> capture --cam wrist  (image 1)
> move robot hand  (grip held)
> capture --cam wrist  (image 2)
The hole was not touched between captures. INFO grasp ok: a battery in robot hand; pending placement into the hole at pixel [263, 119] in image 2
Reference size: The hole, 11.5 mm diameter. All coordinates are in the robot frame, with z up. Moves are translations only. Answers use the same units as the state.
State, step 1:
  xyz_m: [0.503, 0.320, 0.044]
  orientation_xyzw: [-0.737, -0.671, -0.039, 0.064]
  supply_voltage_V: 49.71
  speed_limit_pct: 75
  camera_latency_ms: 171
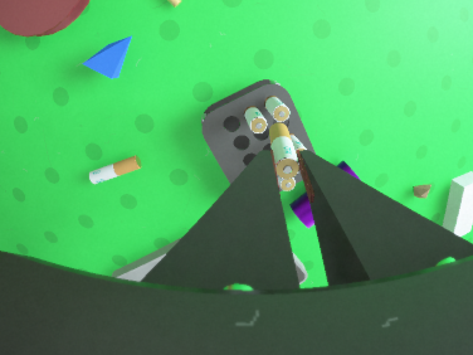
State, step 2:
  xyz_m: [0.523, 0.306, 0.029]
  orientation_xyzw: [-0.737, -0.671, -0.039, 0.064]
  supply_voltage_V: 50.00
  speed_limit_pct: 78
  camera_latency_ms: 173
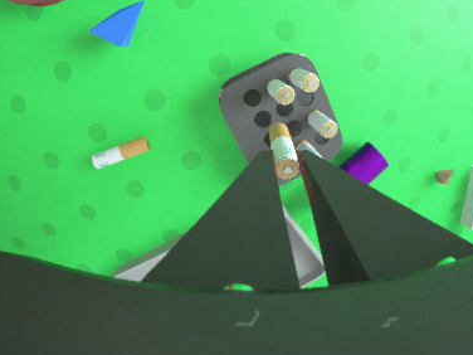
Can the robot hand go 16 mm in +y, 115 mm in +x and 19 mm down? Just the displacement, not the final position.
[0.115, 0.016, -0.019]
